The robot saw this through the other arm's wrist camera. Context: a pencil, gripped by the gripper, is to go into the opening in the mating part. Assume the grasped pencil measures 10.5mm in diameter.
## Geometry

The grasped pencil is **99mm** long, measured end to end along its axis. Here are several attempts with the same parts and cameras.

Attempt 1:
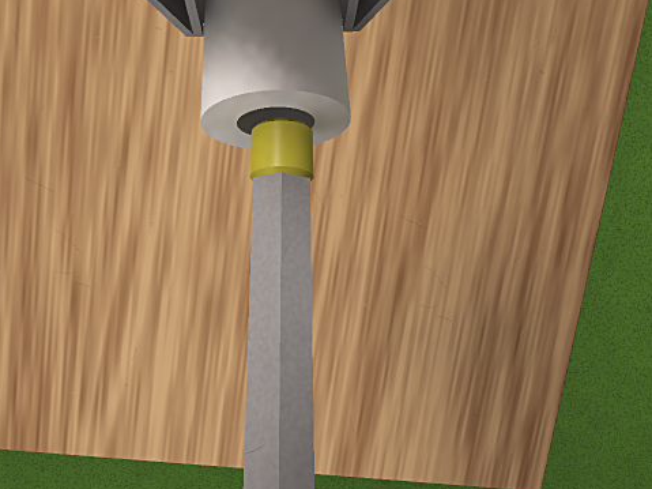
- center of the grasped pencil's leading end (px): (282, 127)
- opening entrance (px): (275, 123)

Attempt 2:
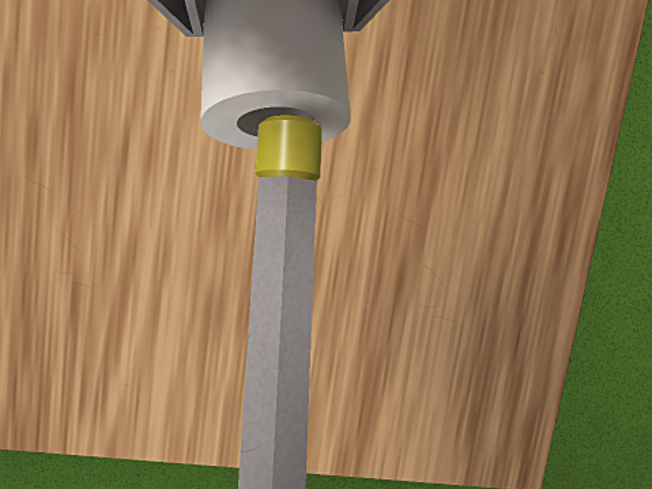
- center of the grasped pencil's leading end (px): (290, 122)
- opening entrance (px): (275, 123)

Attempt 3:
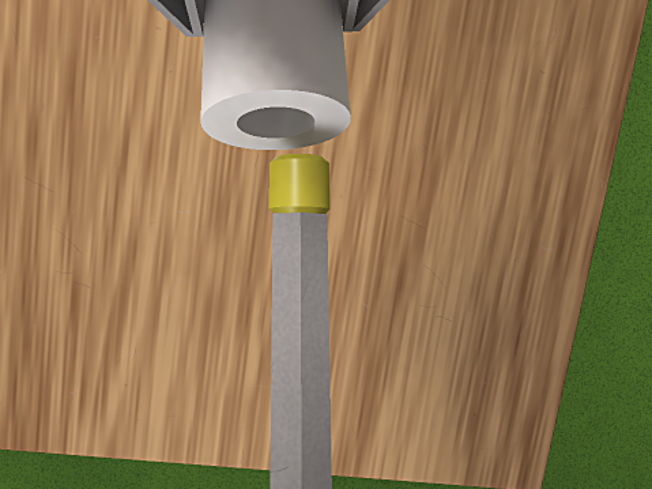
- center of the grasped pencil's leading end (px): (299, 158)
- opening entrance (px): (275, 123)

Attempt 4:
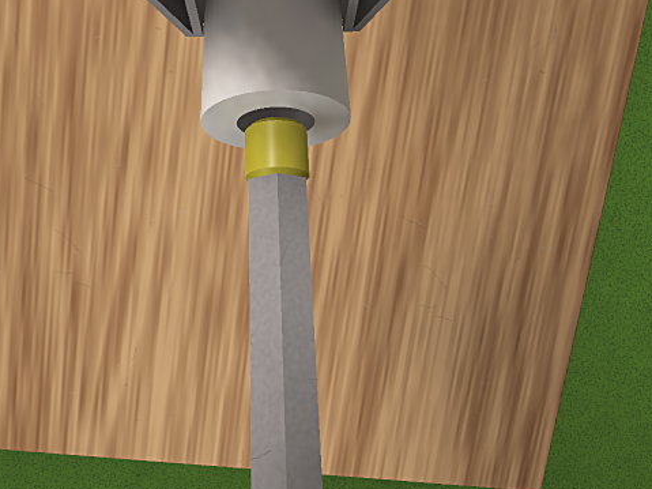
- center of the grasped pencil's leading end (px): (275, 127)
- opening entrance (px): (275, 123)
